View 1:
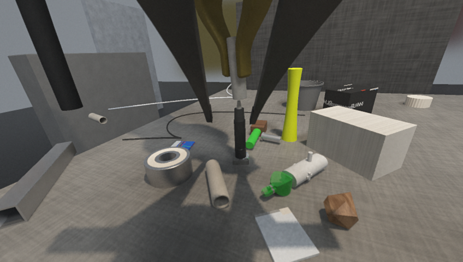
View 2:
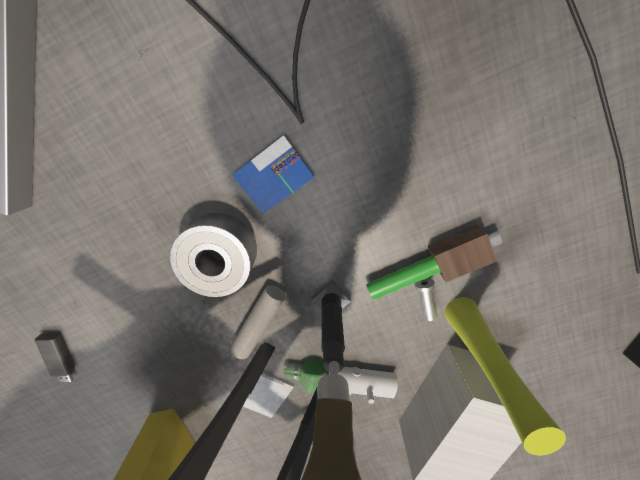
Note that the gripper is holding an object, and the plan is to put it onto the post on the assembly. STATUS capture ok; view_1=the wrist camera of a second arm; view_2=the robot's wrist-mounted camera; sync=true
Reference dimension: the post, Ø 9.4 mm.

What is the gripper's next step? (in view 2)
Tilt the object's tail end 5 degrees further from the camera, pivoting on its leading end. Move the object 1 mm to the right and 2 mm nearer to the camera. Then push it straight on.
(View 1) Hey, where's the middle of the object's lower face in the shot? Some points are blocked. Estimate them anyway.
[239, 98]
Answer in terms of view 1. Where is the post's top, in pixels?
[238, 100]
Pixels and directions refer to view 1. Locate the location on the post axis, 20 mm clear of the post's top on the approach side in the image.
[238, 76]
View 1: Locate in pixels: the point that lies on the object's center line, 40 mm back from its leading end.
[235, 46]
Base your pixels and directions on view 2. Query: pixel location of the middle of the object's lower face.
[333, 385]
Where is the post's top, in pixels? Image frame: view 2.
[334, 377]
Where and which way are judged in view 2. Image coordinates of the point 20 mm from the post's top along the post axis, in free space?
[335, 421]
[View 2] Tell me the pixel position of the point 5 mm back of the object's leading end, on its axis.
[333, 395]
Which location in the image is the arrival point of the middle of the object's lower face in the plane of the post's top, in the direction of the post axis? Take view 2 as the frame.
[332, 381]
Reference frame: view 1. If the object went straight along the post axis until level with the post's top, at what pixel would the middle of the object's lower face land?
[239, 101]
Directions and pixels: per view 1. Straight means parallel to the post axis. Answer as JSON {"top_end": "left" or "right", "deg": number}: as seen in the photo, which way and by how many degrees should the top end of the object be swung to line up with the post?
{"top_end": "right", "deg": 3}
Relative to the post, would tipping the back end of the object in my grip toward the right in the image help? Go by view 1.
Yes
